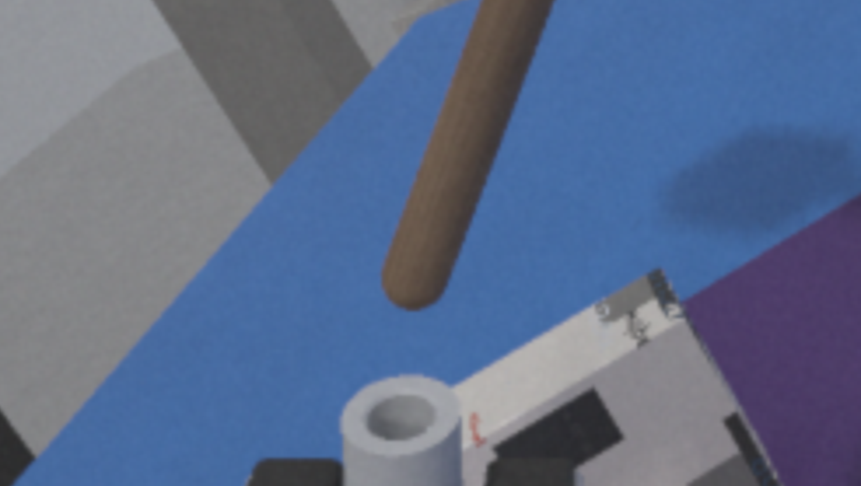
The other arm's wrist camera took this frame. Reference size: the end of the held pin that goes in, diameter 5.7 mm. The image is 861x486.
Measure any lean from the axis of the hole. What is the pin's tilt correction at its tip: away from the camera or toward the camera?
The tip needs 6° away from the camera.
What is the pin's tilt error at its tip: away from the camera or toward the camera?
The tip is off by 6° toward the camera.
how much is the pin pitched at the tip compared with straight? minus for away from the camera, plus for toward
+6°
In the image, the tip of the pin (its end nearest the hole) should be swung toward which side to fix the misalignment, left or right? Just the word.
right
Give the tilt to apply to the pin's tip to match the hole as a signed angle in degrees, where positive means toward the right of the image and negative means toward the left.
+21°
